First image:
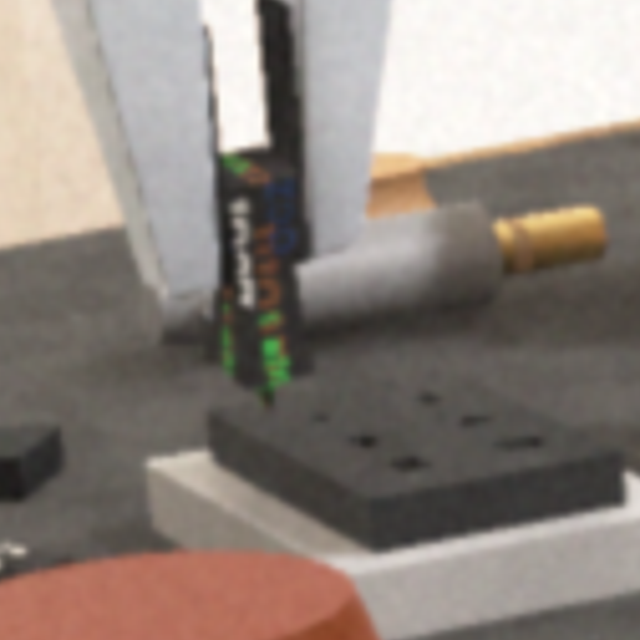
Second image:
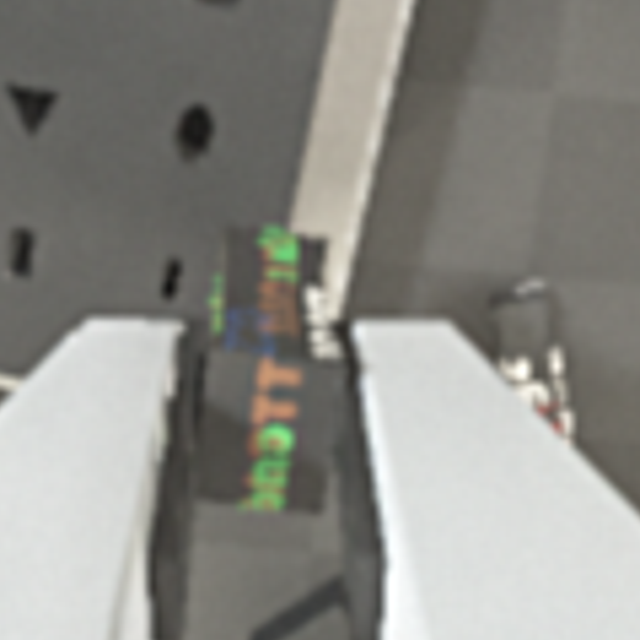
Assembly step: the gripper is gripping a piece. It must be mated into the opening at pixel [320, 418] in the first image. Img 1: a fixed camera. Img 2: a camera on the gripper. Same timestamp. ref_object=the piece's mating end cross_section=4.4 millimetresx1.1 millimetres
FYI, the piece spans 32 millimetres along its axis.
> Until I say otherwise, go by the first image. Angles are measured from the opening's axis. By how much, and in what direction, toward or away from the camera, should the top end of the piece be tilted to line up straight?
13° away from the camera
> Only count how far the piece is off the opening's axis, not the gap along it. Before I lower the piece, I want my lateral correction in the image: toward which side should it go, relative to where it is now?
The right.
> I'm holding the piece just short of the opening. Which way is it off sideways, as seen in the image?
Left.
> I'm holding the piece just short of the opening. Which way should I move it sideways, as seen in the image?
Right.
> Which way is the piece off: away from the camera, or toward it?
toward
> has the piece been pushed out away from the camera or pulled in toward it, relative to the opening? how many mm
pulled in toward the camera, 7.8 mm
